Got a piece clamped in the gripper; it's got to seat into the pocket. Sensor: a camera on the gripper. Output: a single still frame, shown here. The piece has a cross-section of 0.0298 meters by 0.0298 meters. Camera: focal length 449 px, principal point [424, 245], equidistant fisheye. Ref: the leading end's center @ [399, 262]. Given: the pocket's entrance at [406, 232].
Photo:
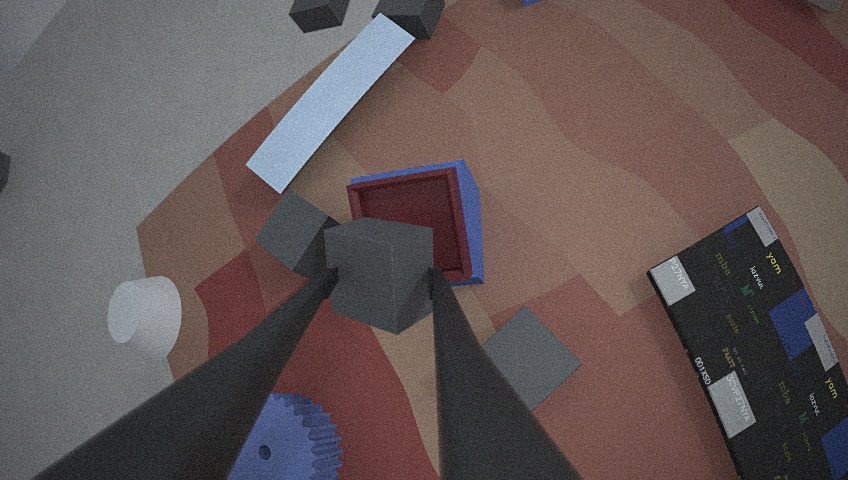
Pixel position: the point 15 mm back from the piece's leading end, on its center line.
[370, 275]

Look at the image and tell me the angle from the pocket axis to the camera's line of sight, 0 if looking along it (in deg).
22°

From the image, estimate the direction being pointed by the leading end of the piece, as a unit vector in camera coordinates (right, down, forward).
[0.59, -0.26, 0.77]

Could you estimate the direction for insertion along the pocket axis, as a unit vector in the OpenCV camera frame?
[0.26, -0.25, 0.93]

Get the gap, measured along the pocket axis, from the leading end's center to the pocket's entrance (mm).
13 mm

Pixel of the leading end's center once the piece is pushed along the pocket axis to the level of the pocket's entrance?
[409, 253]

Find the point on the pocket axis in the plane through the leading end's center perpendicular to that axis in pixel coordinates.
[395, 240]

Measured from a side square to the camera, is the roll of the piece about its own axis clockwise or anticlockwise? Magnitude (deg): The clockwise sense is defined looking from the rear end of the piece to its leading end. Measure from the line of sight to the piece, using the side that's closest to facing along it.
Clockwise, 29°

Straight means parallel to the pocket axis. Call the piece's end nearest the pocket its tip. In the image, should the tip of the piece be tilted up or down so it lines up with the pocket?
down

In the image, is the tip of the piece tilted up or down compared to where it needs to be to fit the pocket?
up

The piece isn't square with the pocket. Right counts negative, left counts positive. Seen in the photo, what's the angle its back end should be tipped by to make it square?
-21°

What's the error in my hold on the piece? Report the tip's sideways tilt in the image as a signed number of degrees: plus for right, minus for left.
21°

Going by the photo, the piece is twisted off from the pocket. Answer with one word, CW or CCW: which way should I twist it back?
CCW

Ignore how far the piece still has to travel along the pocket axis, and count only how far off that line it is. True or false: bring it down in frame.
False

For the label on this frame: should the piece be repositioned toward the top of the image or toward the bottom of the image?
Top
